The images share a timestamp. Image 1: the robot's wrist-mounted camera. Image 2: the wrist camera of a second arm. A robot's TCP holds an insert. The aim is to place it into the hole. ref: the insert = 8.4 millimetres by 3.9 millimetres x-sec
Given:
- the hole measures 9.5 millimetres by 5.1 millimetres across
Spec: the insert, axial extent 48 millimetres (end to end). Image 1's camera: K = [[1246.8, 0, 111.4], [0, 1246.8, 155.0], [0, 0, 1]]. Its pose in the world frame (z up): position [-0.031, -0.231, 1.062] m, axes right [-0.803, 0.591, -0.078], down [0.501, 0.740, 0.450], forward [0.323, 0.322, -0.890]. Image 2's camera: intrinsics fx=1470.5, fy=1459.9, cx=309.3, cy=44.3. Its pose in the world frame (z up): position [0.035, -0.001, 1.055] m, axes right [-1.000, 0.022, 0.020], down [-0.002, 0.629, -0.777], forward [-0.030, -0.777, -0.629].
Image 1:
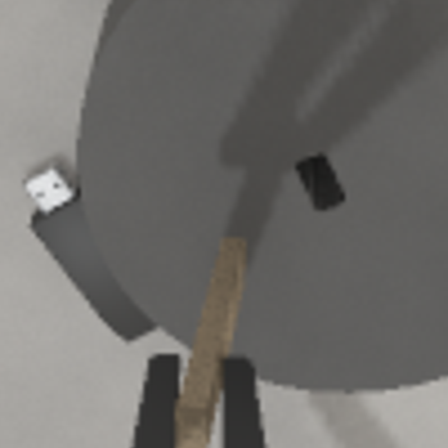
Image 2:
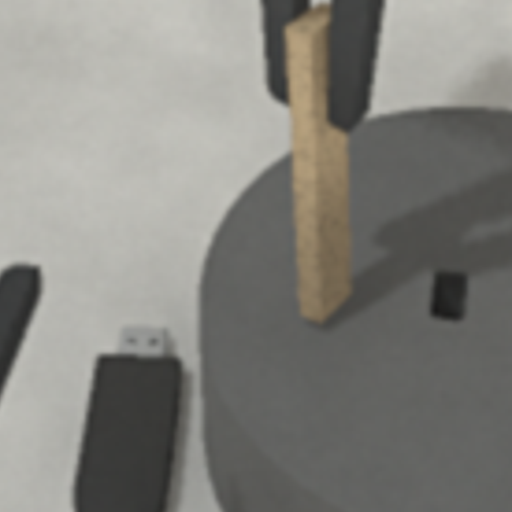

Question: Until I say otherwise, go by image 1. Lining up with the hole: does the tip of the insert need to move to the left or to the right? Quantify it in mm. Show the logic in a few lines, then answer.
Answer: Tip at (233, 261), hole at (321, 183)
Gap along the axis ≈ 2.1 mm
Pushed straight in, it lands at (233, 254)
Its miss has a component of 93.3 px to the left
Scale that way ≈ 6.41 px/mm
Offset = 93.3 / 6.41 = 14.6 mm
=> right, 14.6 mm
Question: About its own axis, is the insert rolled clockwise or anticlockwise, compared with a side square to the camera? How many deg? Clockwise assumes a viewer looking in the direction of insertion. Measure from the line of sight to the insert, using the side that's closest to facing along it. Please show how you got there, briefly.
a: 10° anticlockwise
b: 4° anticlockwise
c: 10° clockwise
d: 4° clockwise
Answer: Across its tip, its midline runs from (221, 260) to (245, 262)
Square to the camera, that would run from (221, 258) to (245, 264)
So it's rolled about 10° anticlockwise
=> a
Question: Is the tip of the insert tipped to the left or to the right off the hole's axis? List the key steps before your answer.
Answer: Tip at (233, 261)
30 mm back along its center line: (209, 360)
If it were straight, that would be at (235, 376)
The difference has a component of 24.2 px to the left
At about 7.31 px/mm, that's 24.2 / 7.31 = 3.3 mm
Its back end leans asin(3.3 / 30) = 6° that way, so its tip points to the right
=> right
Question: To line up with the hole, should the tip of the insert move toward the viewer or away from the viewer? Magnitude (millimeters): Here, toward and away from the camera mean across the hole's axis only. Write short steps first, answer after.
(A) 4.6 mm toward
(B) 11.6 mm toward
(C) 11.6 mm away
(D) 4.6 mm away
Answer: Image 1: tip at (233, 261), hole at (321, 183)
Image 2: tip at (325, 301), hole at (449, 294)
Let g be the gap along the axis, d the offset away from image 1's camera, and s the offset to the right in image 1
s ≈ -14.6 mm
In image 1 it looks 10.2 mm out along the axis: 0.47 g + 0.88 d + 0.07 s = 10.2
In image 2 it looks -3.5 mm out along the axis: 0.67 g - 0.71 d - 0.23 s = -3.5
Solving: g = 2.1 mm, d = 11.6 mm
=> B
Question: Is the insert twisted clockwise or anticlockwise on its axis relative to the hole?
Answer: clockwise
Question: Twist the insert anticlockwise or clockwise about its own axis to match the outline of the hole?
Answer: anticlockwise
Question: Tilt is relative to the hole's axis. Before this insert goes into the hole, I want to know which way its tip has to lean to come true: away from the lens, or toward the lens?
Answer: Toward the lens
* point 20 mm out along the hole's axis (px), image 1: (331, 250)
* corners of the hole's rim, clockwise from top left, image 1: (294, 164), (324, 152), (347, 202), (317, 214)
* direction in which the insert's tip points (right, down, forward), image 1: [0.20, -0.37, 0.91]
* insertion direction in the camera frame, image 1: [0.08, -0.45, 0.89]
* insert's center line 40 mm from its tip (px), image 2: (317, 70)
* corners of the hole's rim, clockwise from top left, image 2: (435, 268), (468, 272), (464, 321), (429, 316)
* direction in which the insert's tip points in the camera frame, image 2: [0.03, 0.85, 0.52]
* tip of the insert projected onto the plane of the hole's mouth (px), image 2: (325, 311)
